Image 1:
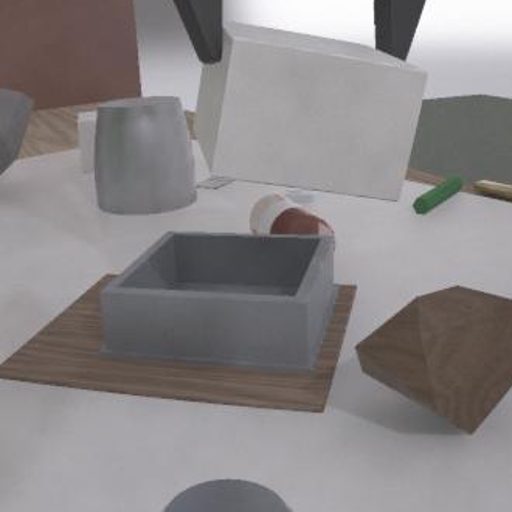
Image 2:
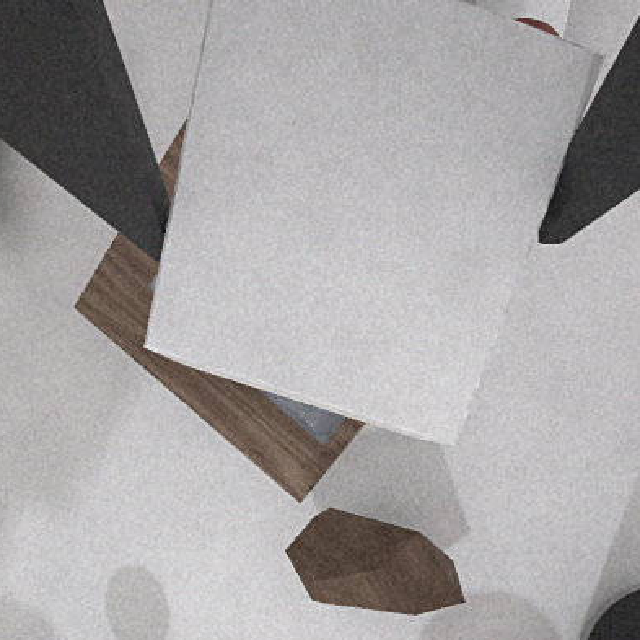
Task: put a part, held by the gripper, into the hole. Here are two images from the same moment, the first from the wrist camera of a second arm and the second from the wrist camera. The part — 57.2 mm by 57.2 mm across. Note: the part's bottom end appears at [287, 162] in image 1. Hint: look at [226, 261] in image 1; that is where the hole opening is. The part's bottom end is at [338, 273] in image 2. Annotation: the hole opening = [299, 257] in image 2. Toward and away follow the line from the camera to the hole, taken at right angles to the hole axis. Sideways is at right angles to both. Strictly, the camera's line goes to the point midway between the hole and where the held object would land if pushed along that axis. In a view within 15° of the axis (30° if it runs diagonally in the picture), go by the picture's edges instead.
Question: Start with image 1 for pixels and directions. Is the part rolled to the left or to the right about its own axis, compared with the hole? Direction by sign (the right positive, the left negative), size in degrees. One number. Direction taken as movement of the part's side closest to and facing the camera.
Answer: +22

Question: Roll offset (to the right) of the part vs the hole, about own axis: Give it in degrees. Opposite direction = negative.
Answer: +22

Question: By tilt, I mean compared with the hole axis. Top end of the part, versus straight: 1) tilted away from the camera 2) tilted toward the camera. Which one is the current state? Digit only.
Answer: 2

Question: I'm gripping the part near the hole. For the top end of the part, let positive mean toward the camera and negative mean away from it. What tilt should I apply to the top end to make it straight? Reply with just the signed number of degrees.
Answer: -3

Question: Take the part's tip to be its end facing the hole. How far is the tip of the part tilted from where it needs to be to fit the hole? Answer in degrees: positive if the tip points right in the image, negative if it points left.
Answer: -13°

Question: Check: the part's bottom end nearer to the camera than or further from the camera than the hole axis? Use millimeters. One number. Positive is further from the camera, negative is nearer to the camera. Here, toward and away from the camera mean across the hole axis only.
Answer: -9.9

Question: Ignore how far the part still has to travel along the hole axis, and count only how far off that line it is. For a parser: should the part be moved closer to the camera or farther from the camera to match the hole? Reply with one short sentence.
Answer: It should be moved farther from the camera.

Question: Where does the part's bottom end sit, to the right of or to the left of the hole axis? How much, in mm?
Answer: 22.0 mm right

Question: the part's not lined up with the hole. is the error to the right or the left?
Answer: to the right

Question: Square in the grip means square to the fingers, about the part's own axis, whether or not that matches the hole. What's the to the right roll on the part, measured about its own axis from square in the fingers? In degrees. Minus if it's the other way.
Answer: -18
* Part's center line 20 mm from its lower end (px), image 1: [299, 102]
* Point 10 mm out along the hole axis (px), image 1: [225, 233]
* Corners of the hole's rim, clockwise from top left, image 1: [116, 287], [173, 234], [321, 238], [295, 296]
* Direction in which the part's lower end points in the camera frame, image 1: [-0.13, 0.92, 0.37]
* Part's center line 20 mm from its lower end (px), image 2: [345, 247]
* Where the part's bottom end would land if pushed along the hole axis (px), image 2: [351, 323]
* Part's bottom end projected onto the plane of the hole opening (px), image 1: [290, 268]
